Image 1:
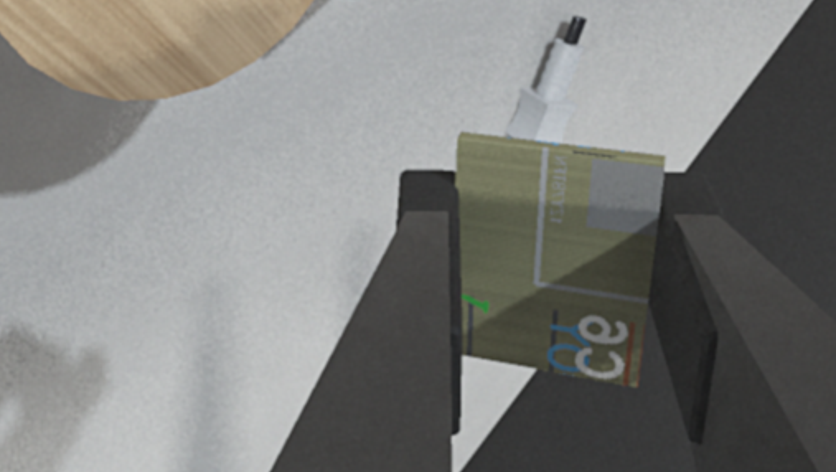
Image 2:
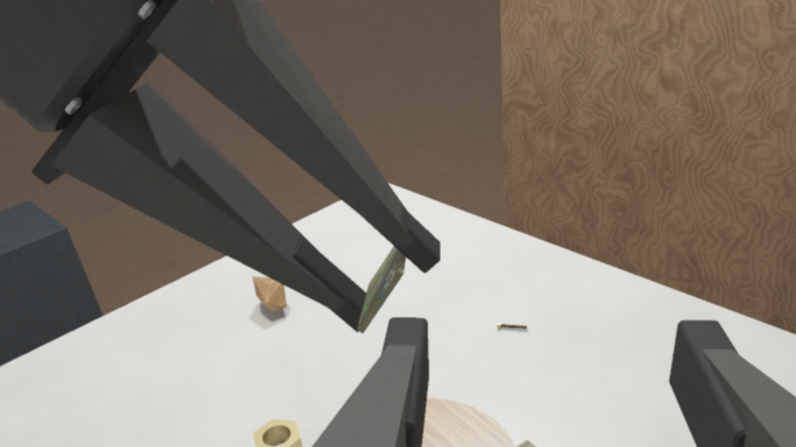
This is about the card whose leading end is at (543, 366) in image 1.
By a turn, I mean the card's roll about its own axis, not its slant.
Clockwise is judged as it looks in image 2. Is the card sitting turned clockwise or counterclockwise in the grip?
counterclockwise

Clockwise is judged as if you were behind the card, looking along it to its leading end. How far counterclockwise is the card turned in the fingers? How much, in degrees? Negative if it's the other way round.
-13
